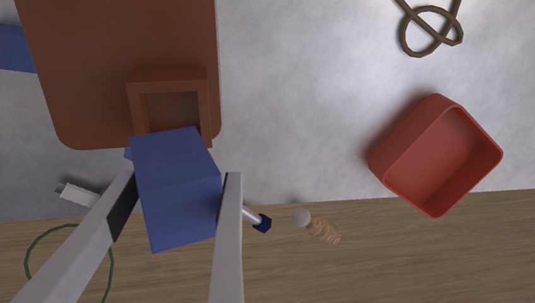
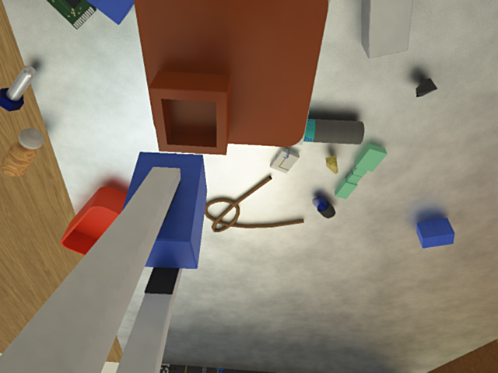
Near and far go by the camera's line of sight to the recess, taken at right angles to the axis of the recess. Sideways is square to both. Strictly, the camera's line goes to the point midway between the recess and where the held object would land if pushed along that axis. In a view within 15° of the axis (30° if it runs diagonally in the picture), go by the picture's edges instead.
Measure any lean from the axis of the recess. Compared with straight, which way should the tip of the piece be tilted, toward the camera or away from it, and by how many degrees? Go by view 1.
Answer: Toward the camera, 3°

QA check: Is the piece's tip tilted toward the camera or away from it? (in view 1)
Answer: The tip is tilted 3° away from the camera.

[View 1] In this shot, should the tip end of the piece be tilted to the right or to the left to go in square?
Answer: It should be tilted to the right.
